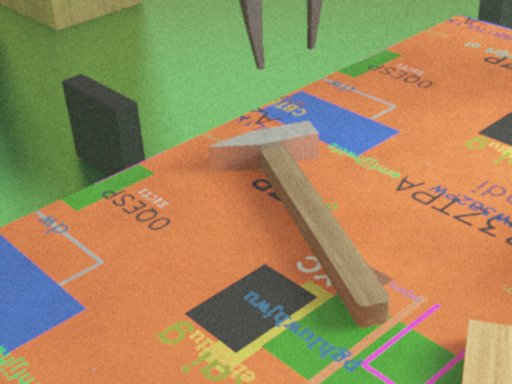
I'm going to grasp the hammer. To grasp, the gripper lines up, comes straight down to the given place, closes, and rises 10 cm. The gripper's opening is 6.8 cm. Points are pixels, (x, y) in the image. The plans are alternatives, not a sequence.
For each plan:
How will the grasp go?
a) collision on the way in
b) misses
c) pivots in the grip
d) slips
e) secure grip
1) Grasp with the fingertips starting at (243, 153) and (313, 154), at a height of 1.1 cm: a
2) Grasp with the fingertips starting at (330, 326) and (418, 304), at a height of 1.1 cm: d
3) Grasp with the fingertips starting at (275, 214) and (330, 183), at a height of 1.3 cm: c
